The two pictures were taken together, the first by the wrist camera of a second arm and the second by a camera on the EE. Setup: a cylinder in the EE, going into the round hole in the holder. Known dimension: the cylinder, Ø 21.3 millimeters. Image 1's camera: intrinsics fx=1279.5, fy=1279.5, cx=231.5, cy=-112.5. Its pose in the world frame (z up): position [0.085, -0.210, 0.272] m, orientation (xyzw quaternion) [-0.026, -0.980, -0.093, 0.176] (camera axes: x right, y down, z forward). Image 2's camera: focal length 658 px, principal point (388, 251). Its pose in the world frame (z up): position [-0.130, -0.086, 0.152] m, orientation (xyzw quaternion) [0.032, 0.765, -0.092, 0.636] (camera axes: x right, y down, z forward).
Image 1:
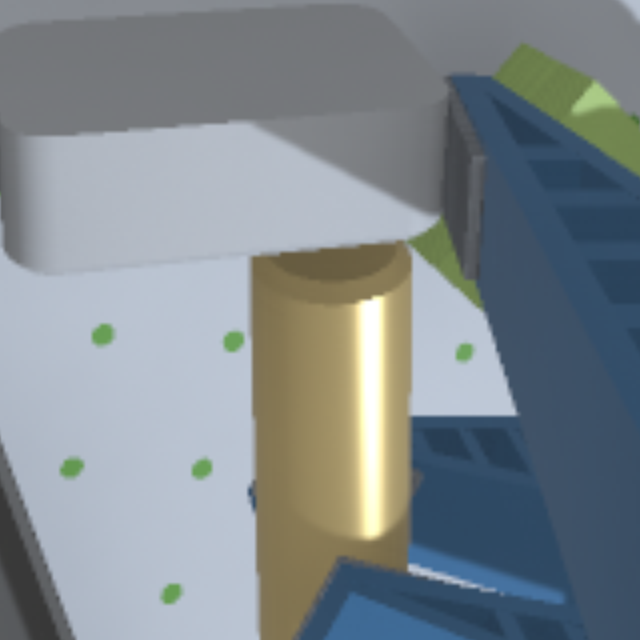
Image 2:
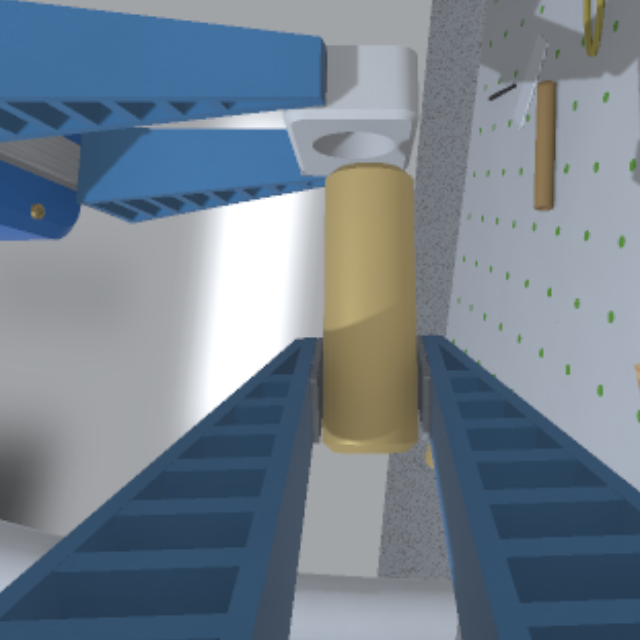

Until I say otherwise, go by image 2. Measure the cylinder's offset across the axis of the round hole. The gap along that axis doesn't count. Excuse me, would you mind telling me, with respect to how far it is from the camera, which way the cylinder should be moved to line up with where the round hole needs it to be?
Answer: Farther from the camera
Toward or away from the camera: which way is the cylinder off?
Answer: Toward the camera
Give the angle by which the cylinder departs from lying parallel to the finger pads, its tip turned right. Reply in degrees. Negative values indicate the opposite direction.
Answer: 1
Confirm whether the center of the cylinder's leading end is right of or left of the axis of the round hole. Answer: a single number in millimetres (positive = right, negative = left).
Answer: 3.8
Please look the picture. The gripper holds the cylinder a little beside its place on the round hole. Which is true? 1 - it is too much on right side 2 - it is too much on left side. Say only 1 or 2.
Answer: 1
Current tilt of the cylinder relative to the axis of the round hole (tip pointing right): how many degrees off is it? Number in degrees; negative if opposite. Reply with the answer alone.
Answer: 1
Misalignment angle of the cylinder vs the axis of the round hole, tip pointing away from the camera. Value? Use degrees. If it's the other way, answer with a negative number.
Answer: 2
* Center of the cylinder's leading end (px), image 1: (330, 244)
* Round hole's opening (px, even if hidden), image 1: (243, 189)
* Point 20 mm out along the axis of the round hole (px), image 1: (241, 330)
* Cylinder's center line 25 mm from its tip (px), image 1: (331, 408)
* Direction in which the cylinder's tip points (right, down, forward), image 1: [-0.03, -0.96, -0.27]
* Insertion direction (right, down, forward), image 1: [0.01, -0.96, -0.27]
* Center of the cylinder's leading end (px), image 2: (369, 174)
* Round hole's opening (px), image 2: (354, 146)
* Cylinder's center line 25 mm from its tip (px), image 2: (369, 276)
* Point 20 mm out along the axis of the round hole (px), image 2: (354, 220)
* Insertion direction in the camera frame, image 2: [-0.02, -0.99, 0.17]
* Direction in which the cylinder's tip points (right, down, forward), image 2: [-0.01, -0.98, 0.20]
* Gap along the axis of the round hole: 11.3 mm
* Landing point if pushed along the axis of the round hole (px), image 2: (368, 129)
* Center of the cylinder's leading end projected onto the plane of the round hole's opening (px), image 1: (333, 165)
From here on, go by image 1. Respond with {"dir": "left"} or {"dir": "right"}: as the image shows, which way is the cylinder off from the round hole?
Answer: {"dir": "right"}
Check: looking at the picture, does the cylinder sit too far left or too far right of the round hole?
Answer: Too far right
